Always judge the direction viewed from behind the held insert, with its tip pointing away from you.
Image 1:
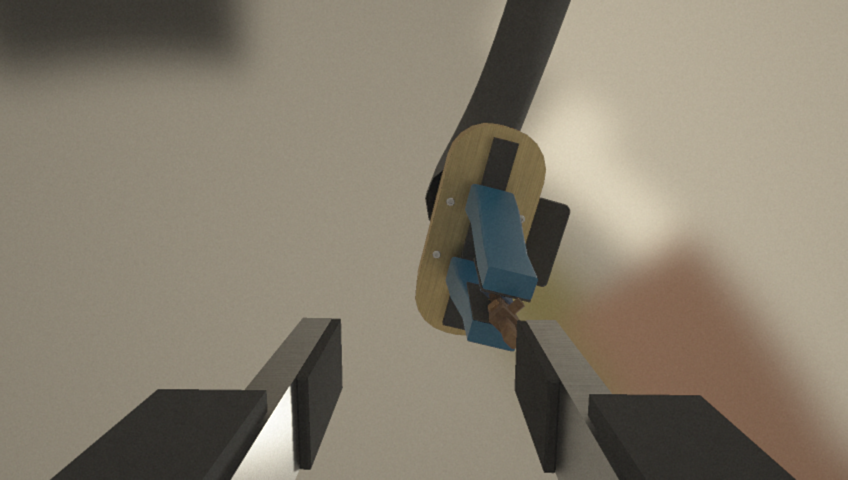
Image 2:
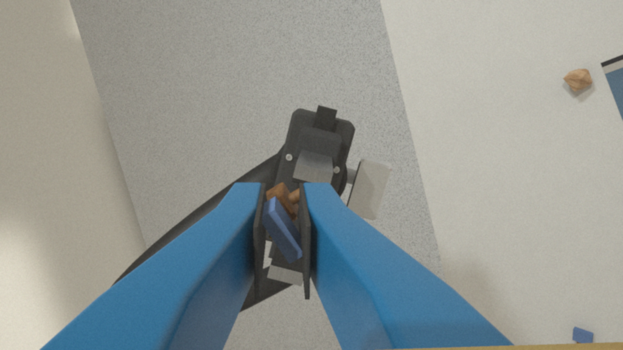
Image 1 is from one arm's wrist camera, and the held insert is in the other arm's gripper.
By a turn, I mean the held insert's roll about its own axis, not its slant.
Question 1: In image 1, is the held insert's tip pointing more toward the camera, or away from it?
toward
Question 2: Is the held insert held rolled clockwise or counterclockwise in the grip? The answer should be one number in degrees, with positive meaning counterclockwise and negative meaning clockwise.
31.6
